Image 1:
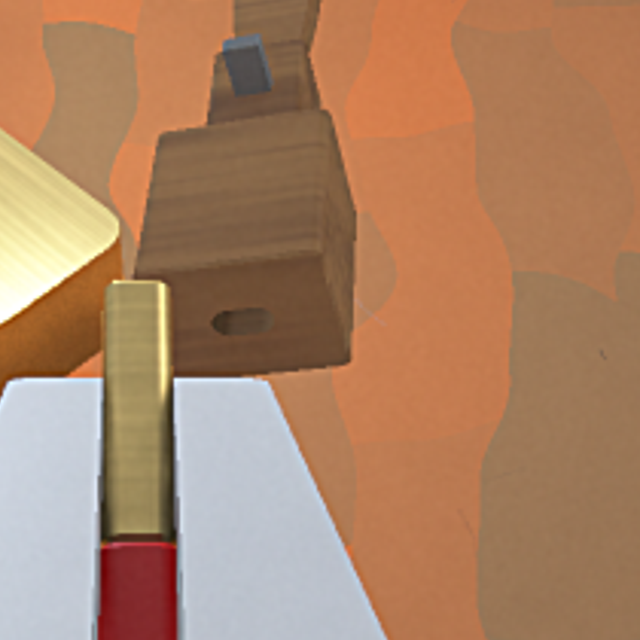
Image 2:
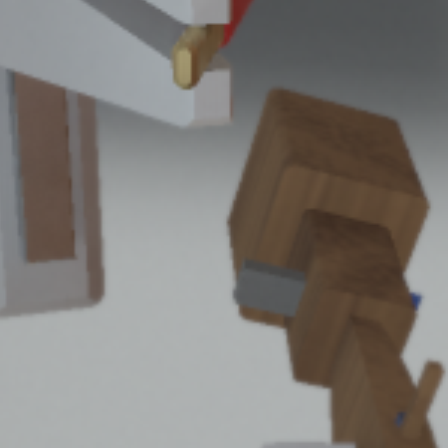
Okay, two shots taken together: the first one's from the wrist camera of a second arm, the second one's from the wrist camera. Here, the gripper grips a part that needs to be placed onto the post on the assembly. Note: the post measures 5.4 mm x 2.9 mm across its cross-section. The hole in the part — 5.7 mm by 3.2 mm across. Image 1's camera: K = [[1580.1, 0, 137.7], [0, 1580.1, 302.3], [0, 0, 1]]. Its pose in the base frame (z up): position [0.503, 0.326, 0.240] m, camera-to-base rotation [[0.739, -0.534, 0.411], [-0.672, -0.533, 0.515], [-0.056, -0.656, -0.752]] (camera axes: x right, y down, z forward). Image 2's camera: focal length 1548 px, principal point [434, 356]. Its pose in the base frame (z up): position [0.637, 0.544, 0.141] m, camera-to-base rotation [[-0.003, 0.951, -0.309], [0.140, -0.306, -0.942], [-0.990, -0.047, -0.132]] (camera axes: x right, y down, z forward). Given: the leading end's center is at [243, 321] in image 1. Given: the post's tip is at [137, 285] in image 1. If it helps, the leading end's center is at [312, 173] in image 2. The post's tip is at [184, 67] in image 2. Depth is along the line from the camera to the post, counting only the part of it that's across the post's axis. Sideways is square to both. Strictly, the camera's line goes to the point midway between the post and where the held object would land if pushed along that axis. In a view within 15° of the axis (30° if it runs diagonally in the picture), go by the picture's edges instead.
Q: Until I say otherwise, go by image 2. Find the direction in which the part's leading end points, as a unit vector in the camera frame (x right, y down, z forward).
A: [-0.17, -0.52, 0.84]
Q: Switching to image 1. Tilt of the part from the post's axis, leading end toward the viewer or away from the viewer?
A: Toward
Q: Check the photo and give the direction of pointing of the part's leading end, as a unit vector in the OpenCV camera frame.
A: [-0.12, 0.70, -0.71]
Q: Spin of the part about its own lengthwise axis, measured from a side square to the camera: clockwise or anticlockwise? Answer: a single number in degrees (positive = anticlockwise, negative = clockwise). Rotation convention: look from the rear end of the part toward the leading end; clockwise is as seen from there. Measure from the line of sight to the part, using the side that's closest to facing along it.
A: -18
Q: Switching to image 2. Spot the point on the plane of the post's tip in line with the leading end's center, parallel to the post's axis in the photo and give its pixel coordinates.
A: [316, 156]
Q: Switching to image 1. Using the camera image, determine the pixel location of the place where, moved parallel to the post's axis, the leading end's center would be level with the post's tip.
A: [246, 381]
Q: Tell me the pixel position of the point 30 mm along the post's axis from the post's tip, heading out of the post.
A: [135, 15]
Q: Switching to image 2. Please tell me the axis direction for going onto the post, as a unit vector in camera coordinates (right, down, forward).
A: [0.01, -0.41, 0.91]
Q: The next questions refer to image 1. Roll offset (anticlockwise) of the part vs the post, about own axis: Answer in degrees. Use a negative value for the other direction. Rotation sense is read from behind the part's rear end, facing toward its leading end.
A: -17
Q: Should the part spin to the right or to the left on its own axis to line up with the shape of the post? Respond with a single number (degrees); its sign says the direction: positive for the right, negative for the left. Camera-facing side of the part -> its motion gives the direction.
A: +17
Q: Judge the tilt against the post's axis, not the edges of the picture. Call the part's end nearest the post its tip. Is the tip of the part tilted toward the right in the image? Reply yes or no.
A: no
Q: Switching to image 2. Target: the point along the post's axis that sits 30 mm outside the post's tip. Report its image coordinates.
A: [134, 144]
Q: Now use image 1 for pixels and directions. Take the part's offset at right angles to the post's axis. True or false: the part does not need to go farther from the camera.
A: True
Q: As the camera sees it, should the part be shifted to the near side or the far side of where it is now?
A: the near side
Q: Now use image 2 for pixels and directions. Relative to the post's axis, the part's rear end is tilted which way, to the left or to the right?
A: Right
